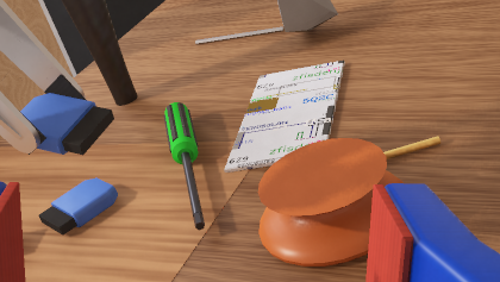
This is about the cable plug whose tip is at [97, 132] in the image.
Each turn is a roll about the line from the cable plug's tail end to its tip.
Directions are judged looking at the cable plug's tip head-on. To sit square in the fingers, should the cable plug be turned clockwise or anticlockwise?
clockwise
